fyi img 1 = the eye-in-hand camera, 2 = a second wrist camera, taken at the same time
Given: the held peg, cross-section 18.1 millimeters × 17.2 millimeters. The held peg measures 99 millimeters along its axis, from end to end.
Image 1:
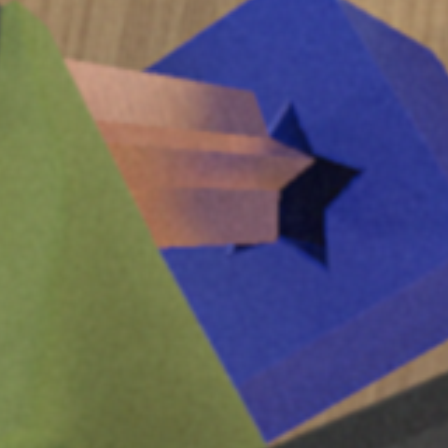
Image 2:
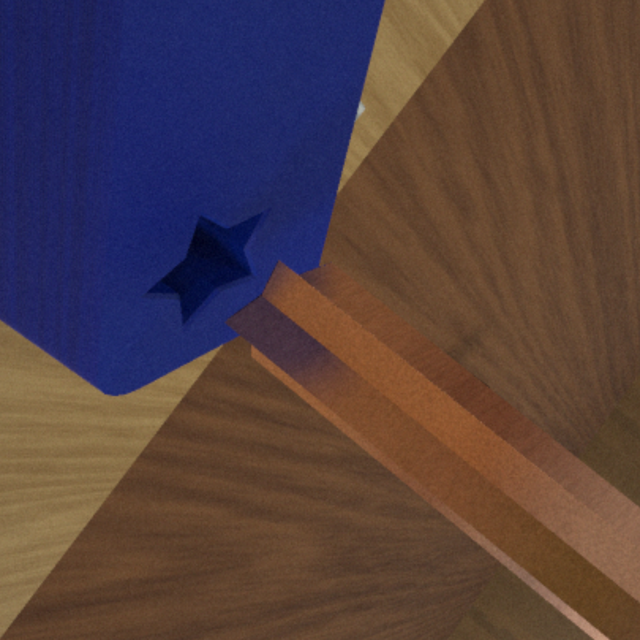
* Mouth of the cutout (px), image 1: (282, 187)
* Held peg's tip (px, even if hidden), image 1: (244, 168)
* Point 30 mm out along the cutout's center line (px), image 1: (180, 157)
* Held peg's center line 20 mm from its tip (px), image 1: (179, 164)
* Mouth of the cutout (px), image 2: (213, 265)
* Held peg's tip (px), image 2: (278, 302)
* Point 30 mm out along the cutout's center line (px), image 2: (380, 382)
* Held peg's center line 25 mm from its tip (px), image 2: (405, 404)
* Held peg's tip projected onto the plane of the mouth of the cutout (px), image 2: (221, 262)
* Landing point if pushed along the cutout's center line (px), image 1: (277, 178)

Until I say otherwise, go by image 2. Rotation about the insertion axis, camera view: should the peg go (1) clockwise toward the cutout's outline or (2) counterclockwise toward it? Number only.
2

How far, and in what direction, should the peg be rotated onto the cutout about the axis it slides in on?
5 degrees counterclockwise

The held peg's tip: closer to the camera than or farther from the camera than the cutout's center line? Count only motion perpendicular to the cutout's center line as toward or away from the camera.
Farther

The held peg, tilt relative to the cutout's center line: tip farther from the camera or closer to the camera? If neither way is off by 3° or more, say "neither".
Farther

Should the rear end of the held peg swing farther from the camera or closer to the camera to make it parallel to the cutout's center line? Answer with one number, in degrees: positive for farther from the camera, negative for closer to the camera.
5

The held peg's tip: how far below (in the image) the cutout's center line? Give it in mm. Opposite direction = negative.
-1.1

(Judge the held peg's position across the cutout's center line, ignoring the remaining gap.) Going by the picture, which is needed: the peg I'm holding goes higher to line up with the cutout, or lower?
lower

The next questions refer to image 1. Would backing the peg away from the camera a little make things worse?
Yes

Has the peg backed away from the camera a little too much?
Yes
